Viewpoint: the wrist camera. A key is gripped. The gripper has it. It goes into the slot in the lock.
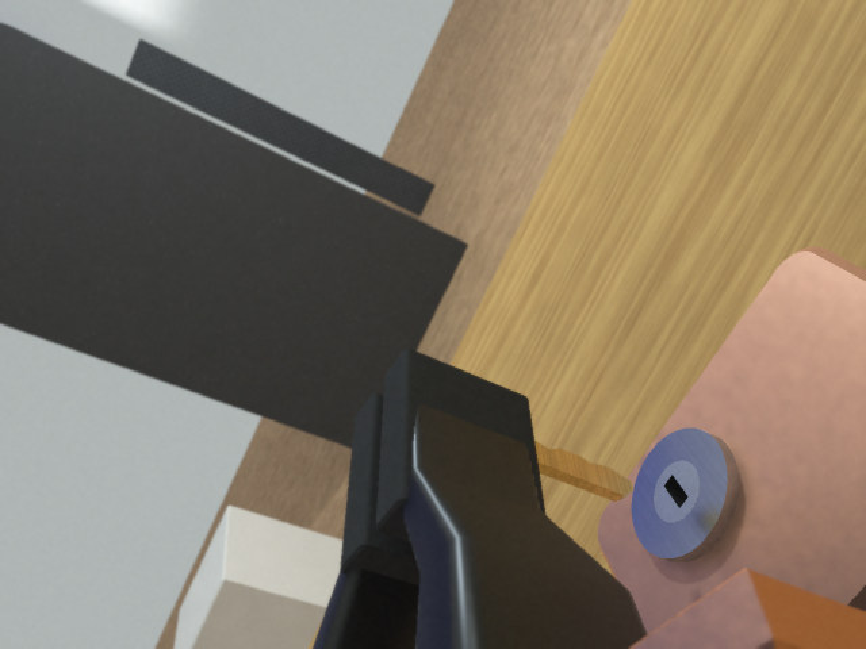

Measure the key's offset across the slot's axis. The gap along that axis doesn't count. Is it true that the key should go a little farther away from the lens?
No
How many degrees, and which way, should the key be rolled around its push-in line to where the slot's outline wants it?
16° counterclockwise.
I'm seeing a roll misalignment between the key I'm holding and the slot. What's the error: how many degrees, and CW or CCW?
16° CW
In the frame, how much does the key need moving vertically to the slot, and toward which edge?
3 mm, toward the top edge
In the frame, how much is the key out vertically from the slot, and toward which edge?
3 mm, toward the bottom edge
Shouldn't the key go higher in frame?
Yes
